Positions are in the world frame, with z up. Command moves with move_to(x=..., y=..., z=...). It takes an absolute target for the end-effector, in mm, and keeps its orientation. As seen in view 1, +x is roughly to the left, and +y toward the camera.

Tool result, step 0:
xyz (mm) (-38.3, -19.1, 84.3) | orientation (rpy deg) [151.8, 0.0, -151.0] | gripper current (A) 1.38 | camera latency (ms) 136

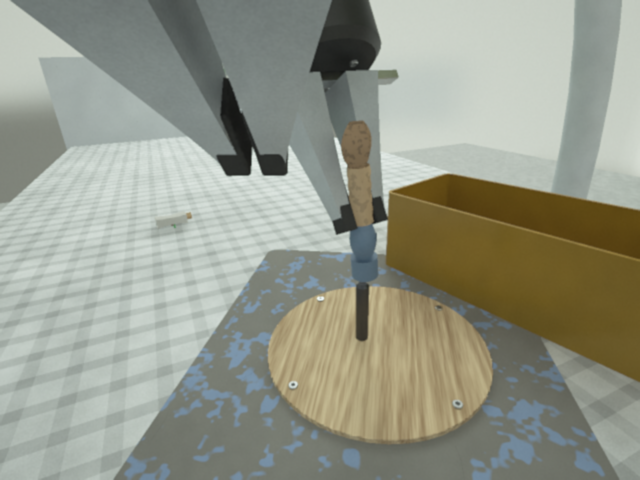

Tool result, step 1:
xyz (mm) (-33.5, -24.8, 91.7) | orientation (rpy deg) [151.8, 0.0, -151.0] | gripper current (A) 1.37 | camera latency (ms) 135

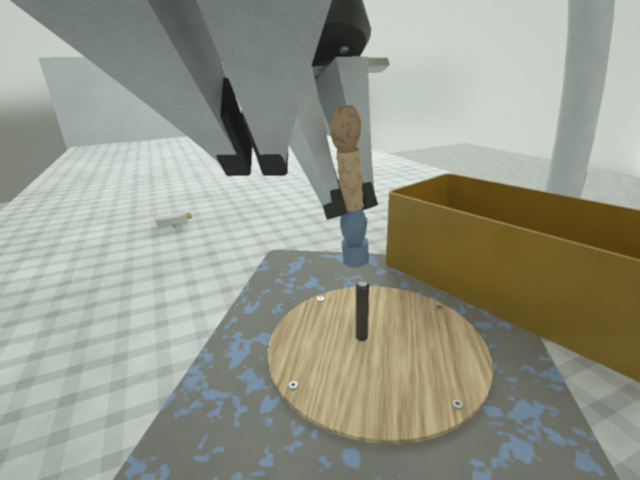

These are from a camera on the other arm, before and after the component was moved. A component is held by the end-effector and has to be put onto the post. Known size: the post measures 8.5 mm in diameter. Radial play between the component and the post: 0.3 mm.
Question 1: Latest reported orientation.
[151.8, 0.0, -151.0]

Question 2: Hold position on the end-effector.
move_to(x=-33.5, y=-24.8, z=91.7)

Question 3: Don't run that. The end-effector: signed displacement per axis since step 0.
(4.8, -5.7, 7.4)
